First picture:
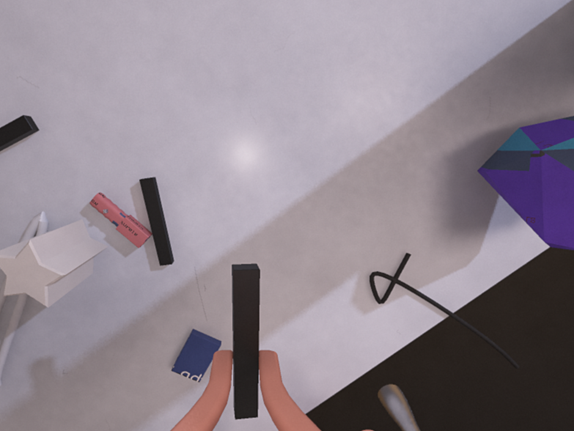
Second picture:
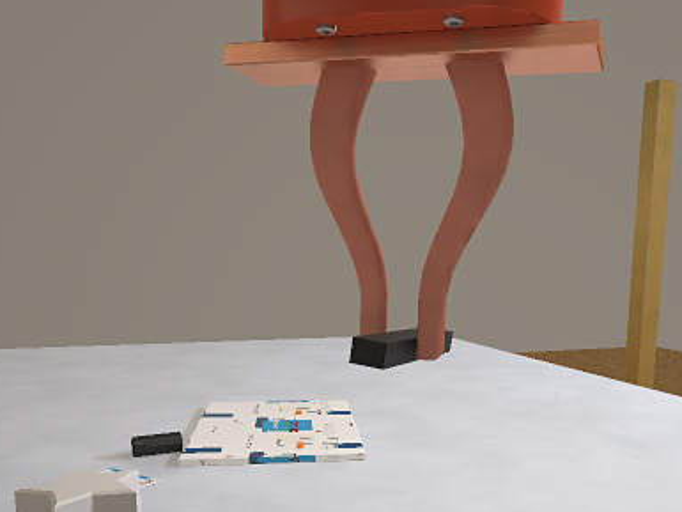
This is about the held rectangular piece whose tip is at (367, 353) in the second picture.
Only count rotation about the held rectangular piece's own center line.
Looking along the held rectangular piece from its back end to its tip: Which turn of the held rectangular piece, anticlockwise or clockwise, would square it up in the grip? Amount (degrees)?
7 degrees clockwise
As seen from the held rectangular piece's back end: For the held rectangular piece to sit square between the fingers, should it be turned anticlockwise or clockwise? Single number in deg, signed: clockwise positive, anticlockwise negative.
7
